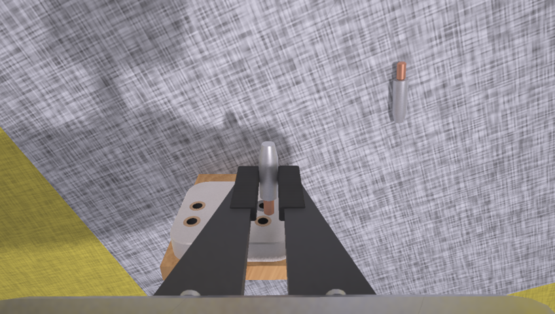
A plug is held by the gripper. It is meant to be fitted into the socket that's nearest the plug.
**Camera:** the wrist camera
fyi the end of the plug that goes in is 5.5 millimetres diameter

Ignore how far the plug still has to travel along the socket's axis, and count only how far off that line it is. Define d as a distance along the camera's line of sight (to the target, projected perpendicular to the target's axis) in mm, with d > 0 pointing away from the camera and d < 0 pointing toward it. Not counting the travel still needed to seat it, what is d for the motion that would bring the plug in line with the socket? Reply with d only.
2.5

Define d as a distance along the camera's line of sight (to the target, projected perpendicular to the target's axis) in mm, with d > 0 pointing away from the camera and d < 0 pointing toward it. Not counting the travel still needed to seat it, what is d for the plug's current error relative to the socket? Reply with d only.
-2.5

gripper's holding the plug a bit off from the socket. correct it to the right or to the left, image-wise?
to the left

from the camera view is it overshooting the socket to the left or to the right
to the right
